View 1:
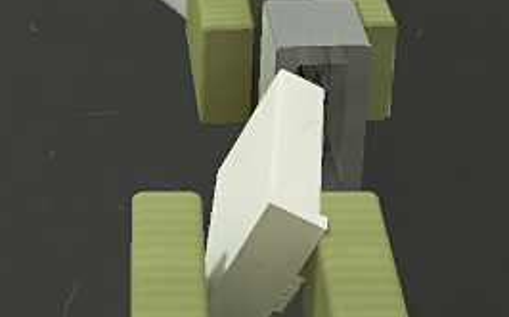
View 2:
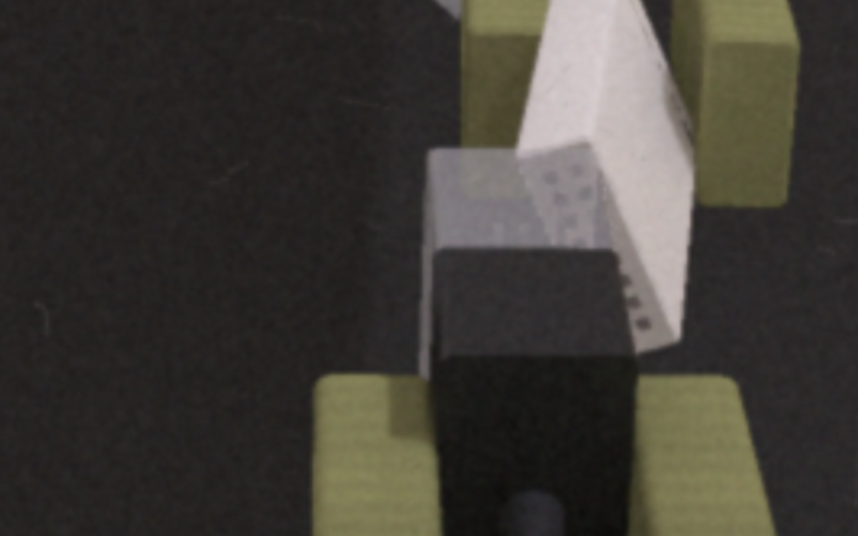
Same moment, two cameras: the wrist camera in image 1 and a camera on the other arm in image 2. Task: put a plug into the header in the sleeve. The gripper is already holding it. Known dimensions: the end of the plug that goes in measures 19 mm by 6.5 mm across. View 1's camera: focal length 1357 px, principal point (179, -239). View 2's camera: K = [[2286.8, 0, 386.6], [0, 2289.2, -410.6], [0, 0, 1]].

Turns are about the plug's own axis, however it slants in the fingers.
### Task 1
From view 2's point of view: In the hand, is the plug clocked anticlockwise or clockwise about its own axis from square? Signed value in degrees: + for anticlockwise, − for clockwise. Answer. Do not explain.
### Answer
24
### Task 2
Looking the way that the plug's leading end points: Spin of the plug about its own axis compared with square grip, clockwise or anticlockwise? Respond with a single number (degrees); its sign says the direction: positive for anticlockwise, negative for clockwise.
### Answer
-24
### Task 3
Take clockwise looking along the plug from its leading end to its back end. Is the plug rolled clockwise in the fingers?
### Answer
no
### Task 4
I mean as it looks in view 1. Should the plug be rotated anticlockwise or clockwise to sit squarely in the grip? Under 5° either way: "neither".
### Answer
anticlockwise
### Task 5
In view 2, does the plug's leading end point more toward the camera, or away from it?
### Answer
toward
